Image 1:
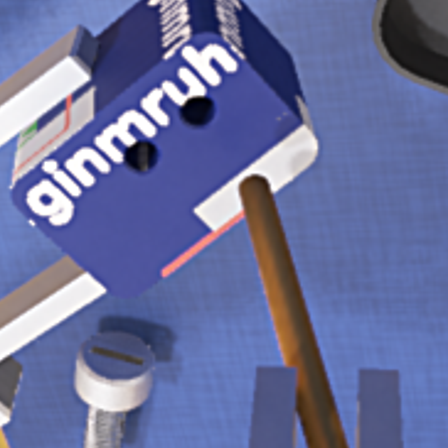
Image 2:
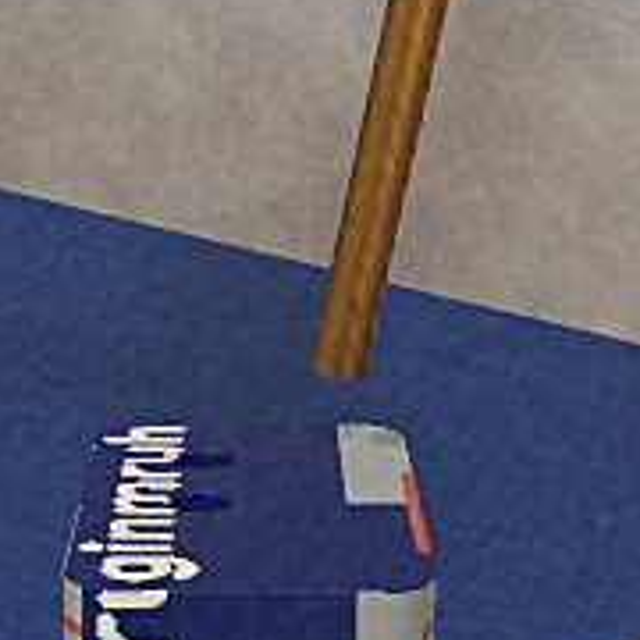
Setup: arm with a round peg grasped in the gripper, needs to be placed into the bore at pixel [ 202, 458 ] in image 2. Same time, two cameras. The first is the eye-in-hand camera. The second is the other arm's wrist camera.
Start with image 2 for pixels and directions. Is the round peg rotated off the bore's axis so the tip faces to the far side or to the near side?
Far side
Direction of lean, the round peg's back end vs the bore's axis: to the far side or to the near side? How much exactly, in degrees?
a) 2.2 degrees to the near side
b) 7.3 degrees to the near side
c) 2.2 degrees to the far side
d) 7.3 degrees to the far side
a
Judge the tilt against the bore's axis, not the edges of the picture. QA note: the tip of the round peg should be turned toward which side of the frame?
Right
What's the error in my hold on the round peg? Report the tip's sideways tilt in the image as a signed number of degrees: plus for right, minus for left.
-10.4°
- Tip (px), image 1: (253, 187)
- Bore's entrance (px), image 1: (198, 111)
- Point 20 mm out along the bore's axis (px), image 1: (206, 170)
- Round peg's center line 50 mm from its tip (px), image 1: (321, 426)
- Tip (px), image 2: (337, 370)
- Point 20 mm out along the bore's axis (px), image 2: (202, 238)
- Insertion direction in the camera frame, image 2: [0.00, 0.95, 0.31]
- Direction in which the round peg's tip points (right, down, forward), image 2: [-0.18, 0.92, 0.35]
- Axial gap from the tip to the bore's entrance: 8 mm
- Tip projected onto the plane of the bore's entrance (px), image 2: (335, 458)
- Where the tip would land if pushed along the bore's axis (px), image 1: (249, 163)
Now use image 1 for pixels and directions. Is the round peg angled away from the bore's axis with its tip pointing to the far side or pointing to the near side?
Near side
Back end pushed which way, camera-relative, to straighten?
Toward the camera.
